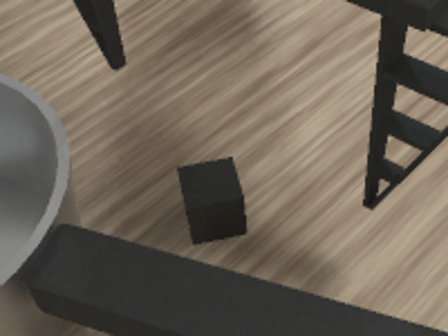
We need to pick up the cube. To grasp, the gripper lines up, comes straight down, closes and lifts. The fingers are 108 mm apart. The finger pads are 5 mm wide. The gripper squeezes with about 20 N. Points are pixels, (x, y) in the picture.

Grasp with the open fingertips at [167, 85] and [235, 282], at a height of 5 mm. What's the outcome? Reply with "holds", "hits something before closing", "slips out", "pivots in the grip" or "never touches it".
holds
